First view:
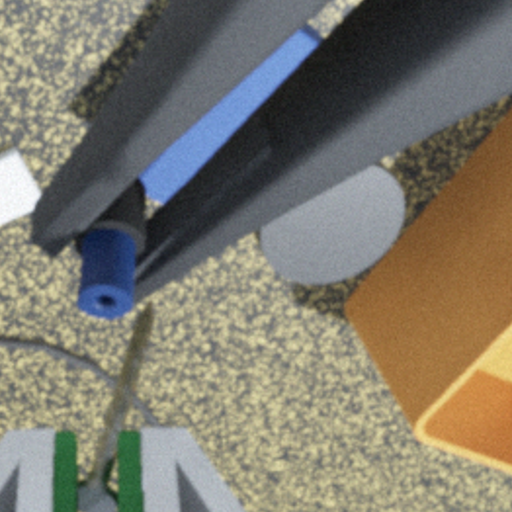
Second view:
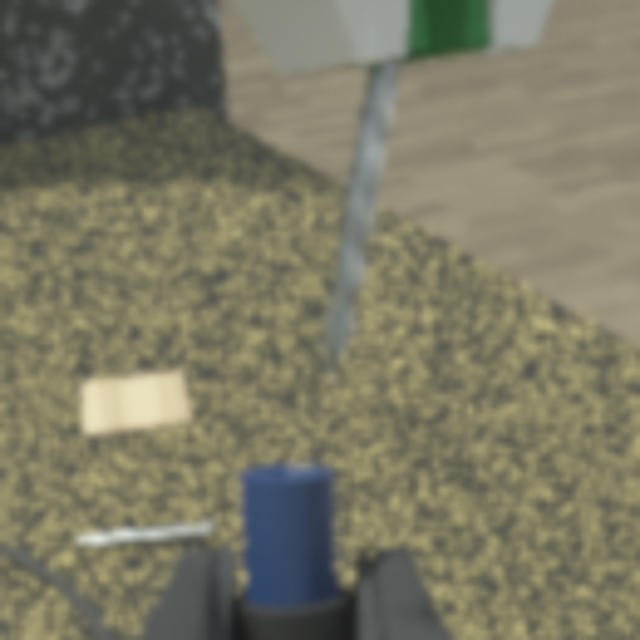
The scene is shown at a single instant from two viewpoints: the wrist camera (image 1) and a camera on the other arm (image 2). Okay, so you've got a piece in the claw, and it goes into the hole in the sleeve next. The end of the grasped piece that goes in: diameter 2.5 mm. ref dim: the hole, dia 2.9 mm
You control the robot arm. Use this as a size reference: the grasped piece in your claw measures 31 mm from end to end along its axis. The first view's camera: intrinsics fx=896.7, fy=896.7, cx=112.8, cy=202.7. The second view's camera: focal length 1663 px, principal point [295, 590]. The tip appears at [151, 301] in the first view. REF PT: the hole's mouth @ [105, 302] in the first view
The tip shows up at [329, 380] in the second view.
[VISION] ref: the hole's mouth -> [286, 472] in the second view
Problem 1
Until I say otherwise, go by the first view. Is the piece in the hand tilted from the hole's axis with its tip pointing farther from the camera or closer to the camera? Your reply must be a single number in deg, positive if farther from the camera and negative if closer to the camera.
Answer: 7
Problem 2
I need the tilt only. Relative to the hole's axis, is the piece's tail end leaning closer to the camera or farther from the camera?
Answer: closer
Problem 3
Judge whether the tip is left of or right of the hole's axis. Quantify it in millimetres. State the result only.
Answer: 6.5 mm right
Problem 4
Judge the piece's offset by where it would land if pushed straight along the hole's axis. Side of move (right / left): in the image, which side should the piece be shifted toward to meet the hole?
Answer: Left
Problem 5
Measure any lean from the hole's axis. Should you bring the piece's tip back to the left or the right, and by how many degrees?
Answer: The left, 11°
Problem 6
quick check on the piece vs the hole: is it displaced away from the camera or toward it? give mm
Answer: toward the camera, 14.2 mm
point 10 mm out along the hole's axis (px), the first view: [101, 357]
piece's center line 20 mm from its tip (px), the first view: [115, 420]
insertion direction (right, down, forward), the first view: [0.05, -0.72, 0.69]
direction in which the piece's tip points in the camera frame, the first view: [0.24, -0.62, 0.75]
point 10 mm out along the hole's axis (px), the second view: [281, 362]
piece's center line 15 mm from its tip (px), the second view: [362, 192]
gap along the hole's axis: 10.1 mm
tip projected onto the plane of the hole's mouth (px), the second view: [334, 502]
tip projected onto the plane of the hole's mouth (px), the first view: [152, 244]
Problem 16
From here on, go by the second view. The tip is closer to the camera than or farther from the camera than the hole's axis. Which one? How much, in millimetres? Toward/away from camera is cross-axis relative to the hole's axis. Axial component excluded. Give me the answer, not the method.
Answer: 15.1 mm closer
